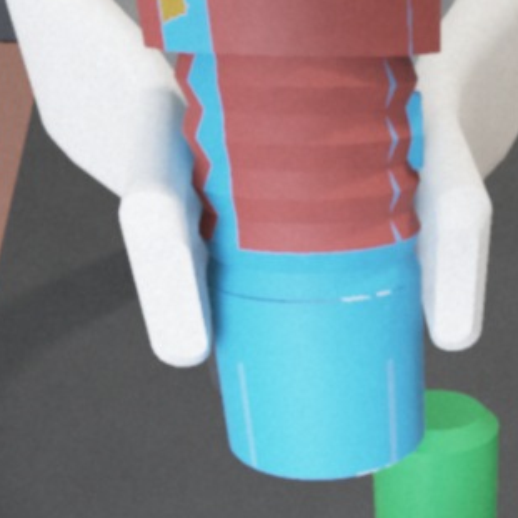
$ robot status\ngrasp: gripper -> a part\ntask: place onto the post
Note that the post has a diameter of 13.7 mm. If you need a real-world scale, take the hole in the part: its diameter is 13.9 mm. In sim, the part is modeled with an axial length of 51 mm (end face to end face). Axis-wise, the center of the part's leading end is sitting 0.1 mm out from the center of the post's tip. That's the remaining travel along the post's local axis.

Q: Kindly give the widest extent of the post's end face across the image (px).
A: 96 px
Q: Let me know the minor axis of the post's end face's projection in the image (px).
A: 40 px
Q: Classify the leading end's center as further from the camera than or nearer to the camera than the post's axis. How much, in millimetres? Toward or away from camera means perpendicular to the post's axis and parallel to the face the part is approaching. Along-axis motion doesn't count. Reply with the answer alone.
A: nearer, 5.2 mm
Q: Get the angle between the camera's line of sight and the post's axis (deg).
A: 65 degrees
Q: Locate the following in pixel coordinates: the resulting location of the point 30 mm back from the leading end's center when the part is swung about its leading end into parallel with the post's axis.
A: (301, 103)
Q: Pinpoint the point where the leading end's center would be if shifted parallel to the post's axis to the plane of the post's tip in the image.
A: (329, 435)
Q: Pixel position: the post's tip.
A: (434, 409)
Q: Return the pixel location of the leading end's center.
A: (329, 433)
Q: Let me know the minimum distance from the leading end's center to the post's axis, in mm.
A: 12.0 mm
